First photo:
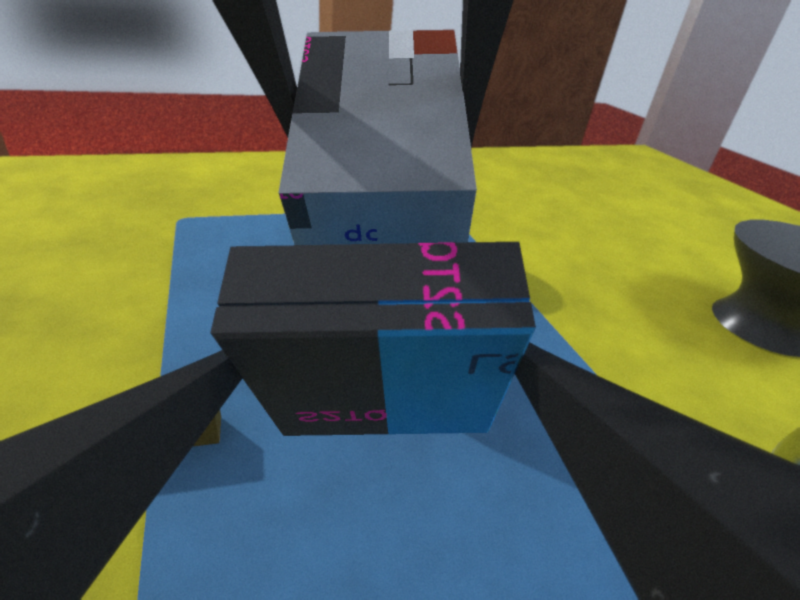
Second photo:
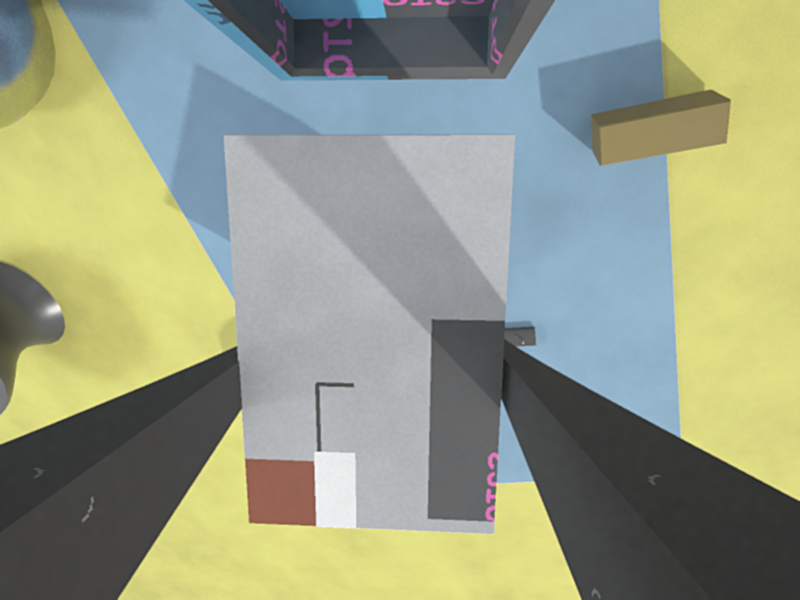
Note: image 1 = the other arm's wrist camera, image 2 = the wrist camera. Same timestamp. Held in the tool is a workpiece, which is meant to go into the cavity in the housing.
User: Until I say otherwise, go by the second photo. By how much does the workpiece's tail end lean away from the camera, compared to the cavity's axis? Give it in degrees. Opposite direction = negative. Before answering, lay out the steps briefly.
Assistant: Tip at [380, 150]
50 mm back along its center line: [381, 351]
If it were straight, that would be at [381, 350]
The difference has a component of 0.0 px closer to the camera
At about 1.18 px/mm, that's 0.0 / 1.18 = 0.0 mm
Its tail end leans asin(0.0 / 50) = 0° that way
So: 0
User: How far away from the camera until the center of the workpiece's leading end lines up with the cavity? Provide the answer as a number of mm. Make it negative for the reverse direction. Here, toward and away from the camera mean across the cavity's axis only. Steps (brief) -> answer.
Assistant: The second photo: tip at [380, 150], cavity at [380, 43]
The first photo: tip at [381, 253], cavity at [381, 318]
Let g be the gap along the axis, d the offset away from the second photo's camera, and s the offset to the right in the second photo
s ≈ 0.0 mm
In the second photo it looks 22.4 mm out along the axis: 0.96 g + 0.29 d = 22.4
In the first photo it looks 20.4 mm out along the axis: 0.86 g - 0.51 d - 0.07 s = 20.4
Solving: g = 23.5 mm, d = -0.4 mm
So: 0.4
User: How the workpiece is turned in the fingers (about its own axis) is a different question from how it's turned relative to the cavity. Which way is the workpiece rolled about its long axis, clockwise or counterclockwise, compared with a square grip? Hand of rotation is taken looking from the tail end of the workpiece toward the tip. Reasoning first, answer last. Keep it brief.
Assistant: Across its tip, its midline runs from [270, 149] to [494, 150]
Square in the fingers, that would run from [268, 149] to [493, 150]
So it's rolled about 3° counterclockwise
So: Counterclockwise
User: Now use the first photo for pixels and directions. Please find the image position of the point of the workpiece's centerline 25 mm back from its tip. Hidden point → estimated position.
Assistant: [382, 197]
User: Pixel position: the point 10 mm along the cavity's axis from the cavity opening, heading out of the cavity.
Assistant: [381, 289]
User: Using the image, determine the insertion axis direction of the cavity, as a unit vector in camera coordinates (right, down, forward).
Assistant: [0.01, 0.84, -0.55]
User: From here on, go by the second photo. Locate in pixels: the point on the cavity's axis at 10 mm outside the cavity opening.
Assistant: [380, 89]
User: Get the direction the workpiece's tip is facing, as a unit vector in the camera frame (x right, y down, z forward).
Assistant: [0.01, -0.98, -0.20]
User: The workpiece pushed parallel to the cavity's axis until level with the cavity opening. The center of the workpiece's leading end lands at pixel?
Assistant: [380, 42]
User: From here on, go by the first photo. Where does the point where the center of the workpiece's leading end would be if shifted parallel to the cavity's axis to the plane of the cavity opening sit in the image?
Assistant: [381, 317]
